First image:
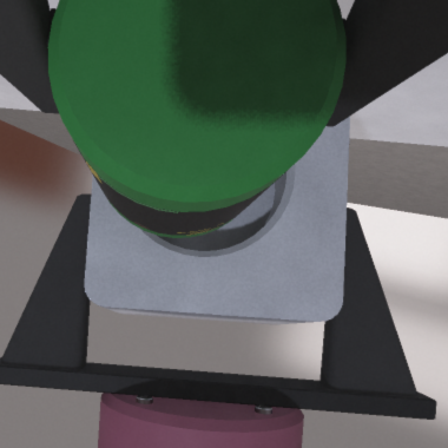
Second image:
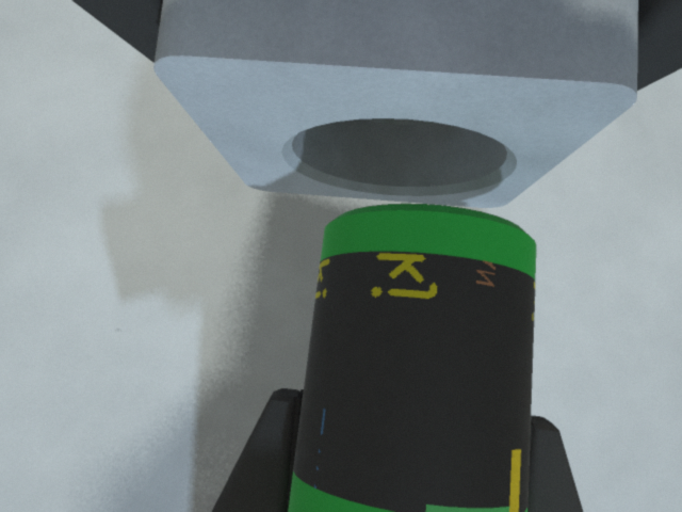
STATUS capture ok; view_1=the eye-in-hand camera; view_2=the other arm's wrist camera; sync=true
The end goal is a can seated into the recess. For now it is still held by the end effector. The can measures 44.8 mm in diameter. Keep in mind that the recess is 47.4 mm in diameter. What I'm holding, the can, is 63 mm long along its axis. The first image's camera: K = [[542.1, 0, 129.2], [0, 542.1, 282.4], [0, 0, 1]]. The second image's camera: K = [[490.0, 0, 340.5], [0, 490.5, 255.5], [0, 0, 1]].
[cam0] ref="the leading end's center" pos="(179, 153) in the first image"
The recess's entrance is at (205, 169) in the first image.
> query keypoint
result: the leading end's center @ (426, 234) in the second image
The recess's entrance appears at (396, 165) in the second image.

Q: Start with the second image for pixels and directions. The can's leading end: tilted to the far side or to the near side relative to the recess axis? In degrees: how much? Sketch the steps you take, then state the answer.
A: Leading end at (426, 234)
50 mm back along its center line: (406, 478)
If it were straight, that would be at (411, 473)
The difference has a component of 6.2 px to the near side
At about 1.49 px/mm, that's 6.2 / 1.49 = 4.2 mm
Its back end leans asin(4.2 / 50) = 5° that way, so its leading end points to the far side
Answer: 5 deg to the far side
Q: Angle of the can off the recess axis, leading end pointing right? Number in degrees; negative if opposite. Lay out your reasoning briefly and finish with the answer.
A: Leading end at (426, 234)
50 mm back along its center line: (406, 478)
If it were straight, that would be at (411, 473)
The difference has a component of 5.1 px left
At about 5.04 px/mm, that's 5.1 / 5.04 = 1.0 mm
Its back end leans asin(1.0 / 50) = 1° that way, so its leading end points right
Answer: 1
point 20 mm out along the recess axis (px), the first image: (210, 145)
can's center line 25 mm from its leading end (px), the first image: (183, 125)
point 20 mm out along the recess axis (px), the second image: (389, 253)
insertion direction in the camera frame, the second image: [0.09, -0.99, 0.13]
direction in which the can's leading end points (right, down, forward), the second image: [0.12, -0.97, 0.21]
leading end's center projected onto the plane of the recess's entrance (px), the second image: (431, 167)
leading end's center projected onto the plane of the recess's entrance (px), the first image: (178, 171)
